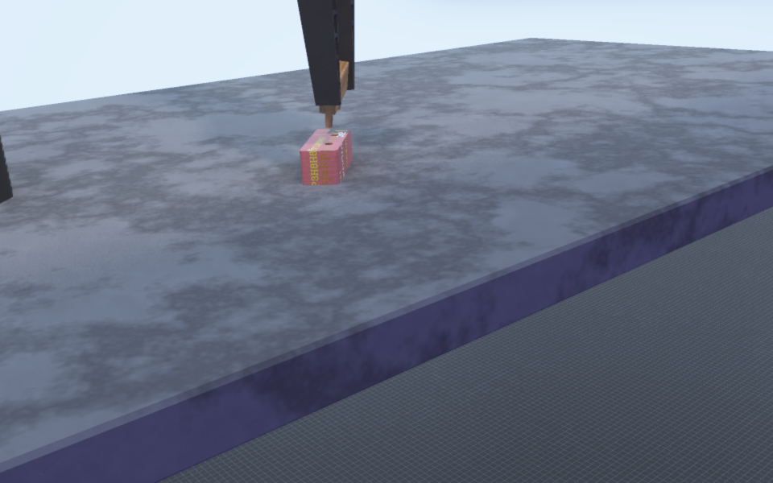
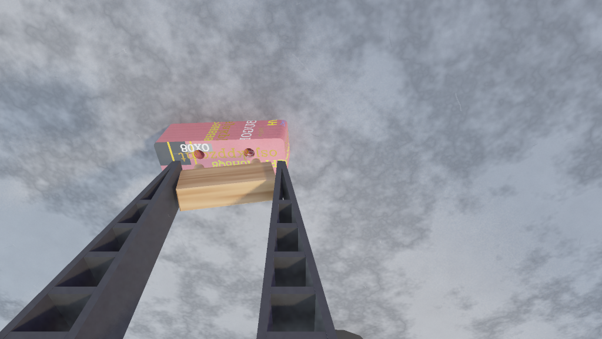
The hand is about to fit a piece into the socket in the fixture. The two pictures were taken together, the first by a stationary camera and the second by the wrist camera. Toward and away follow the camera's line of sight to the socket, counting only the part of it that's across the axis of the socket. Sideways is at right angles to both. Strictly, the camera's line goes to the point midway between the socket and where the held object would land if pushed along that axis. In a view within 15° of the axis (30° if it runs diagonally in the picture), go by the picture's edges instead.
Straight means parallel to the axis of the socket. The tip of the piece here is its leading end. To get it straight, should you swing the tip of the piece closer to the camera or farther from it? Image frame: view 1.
closer

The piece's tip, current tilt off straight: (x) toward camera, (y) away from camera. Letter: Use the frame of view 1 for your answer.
y

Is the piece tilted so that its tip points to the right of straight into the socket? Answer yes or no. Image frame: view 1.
no

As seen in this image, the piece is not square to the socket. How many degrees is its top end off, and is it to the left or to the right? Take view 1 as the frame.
6 degrees, to the right

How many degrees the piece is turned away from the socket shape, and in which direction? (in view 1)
3° clockwise

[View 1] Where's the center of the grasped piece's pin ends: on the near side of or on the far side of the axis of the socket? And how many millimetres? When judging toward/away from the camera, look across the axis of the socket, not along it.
6.8 mm to the near side
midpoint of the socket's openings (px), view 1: (331, 139)
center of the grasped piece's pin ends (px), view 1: (332, 117)
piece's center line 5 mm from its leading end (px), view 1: (333, 111)
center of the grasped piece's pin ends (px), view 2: (227, 165)
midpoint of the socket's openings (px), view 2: (223, 153)
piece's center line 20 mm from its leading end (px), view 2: (228, 182)
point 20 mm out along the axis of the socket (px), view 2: (214, 174)
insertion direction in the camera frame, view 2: [0.05, -0.55, 0.83]
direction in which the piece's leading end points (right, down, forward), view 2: [-0.21, -0.40, 0.89]
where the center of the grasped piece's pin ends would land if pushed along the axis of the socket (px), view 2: (234, 149)
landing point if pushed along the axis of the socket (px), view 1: (334, 141)

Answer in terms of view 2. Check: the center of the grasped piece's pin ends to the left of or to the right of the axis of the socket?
right

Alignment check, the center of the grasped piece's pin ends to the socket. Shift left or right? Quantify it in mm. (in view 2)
4.3 mm left

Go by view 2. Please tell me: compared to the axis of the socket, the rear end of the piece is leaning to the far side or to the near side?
near side

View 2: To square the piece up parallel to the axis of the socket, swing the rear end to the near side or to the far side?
far side
